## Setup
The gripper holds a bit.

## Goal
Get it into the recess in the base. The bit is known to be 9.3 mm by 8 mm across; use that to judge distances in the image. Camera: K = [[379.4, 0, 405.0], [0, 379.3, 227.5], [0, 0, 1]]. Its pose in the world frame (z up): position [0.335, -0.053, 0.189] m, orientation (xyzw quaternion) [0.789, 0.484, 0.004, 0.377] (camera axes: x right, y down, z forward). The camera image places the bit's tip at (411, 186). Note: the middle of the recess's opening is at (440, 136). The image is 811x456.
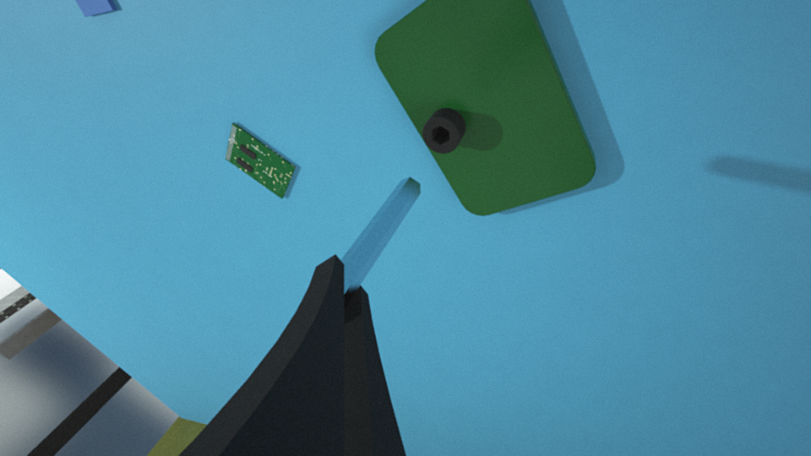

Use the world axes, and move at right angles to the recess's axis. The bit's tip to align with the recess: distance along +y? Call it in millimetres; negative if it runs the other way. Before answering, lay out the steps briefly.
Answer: Move right ≈ -3.1 mm, along [0.57, 0.82, 0.00]
Move down in the image ≈ 2.1 mm, along [0.82, -0.57, 0.00]
y: -3.1 × 0.82 + 2.1 × -0.57 = -3.7 mm
Answer: -3.7
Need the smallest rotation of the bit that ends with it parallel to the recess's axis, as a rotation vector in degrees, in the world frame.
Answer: [-2, 0, 0]
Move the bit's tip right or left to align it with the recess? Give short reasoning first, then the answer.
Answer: Tip at (411, 186), recess at (440, 136)
Gap along the axis ≈ 49.9 mm
Pushed straight in, it lands at (446, 133)
Its miss has a component of 6.1 px right
Scale that way ≈ 1.98 px/mm
Offset = 6.1 / 1.98 = 3.1 mm
Answer: left
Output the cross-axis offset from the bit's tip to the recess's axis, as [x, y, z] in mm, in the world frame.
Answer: [0.0, -3.8, 0.0]
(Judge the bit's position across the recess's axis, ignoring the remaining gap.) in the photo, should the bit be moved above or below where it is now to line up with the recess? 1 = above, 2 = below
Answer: 2
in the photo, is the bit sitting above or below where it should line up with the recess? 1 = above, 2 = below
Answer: 1
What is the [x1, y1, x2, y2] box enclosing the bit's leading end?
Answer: [403, 177, 419, 194]
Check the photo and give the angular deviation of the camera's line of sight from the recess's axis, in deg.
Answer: 30°
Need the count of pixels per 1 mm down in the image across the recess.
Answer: 1.9
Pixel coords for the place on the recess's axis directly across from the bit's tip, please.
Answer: (404, 188)
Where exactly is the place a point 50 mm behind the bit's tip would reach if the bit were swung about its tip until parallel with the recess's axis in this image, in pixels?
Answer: (353, 272)
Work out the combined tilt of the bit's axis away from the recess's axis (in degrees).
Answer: 2°
